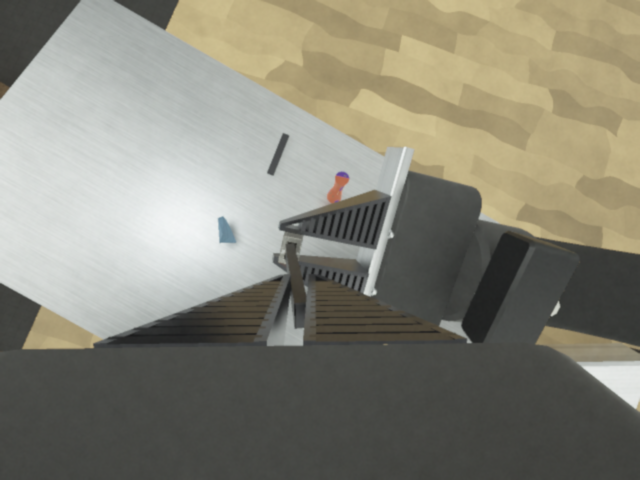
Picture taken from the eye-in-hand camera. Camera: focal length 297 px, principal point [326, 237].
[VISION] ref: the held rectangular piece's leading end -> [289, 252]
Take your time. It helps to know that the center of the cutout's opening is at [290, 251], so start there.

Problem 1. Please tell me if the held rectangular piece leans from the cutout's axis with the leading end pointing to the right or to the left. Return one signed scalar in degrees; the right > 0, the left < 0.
-8
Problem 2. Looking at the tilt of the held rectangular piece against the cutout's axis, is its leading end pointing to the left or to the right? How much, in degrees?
8° left
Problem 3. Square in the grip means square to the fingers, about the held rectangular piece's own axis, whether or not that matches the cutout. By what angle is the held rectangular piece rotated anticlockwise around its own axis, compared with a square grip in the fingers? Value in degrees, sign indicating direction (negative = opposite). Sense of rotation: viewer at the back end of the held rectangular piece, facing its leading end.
0
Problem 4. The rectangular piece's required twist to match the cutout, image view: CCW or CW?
CW
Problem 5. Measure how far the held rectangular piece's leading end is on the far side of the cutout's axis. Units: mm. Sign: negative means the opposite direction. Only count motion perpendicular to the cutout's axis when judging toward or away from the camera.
-0.4
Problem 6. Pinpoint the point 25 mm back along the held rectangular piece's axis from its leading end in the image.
[293, 272]
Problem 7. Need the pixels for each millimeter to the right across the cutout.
2.0
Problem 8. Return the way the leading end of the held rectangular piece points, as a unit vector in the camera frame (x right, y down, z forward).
[-0.18, -0.29, 0.94]
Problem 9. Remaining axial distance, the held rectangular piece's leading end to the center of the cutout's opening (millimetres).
2.4 mm
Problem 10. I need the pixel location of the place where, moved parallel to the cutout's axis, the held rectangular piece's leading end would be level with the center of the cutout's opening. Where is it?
[290, 250]
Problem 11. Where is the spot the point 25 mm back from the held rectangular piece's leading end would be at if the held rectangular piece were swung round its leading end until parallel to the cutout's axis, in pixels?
[284, 270]
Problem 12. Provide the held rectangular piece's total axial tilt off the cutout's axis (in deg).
8
